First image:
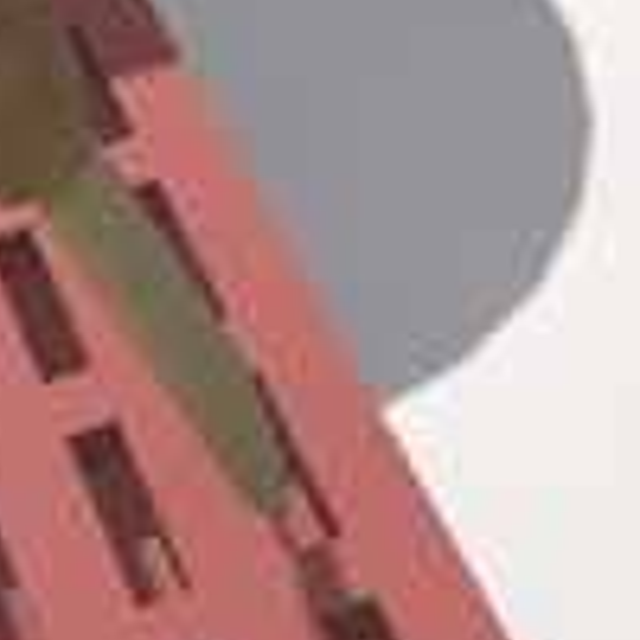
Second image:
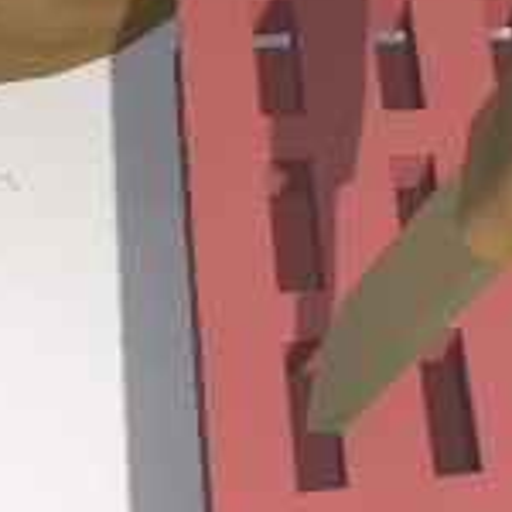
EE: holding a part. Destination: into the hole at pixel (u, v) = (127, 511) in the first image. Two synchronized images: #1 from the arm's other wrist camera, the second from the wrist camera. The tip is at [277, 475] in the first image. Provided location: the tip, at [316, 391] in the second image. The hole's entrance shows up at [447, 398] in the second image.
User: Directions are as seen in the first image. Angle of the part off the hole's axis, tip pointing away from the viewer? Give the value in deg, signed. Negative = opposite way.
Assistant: -5
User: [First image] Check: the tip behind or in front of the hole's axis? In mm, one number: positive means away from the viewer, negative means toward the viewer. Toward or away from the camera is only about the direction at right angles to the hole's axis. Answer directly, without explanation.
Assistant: 1.5
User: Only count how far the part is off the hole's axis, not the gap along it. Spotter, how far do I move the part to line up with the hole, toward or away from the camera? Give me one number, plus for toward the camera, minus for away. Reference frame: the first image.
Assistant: +1.5 mm
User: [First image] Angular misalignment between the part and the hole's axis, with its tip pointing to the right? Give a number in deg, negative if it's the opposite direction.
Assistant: 16
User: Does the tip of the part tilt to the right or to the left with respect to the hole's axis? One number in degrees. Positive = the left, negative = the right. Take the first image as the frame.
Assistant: -16
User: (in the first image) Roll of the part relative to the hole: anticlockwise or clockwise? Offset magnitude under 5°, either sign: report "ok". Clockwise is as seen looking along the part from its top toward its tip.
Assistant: Clockwise
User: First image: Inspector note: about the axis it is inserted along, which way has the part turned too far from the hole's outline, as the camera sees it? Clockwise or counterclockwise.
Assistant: clockwise
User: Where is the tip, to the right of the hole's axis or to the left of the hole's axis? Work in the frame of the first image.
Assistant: Right
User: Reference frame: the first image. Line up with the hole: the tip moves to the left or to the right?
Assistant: Left
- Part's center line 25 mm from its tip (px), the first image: [175, 327]
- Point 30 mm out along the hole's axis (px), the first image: [89, 339]
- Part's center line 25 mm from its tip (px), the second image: [395, 306]
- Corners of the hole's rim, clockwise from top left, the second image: [414, 329], [459, 325], [482, 470], [435, 475]
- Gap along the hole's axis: 0.7 mm
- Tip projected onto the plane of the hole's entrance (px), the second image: [316, 393]
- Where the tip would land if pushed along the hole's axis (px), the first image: [278, 478]
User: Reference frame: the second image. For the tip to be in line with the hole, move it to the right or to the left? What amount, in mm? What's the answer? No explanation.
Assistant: 14.3 mm right
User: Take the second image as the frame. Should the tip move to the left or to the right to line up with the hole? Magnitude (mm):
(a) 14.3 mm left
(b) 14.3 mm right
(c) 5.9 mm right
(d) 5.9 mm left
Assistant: b
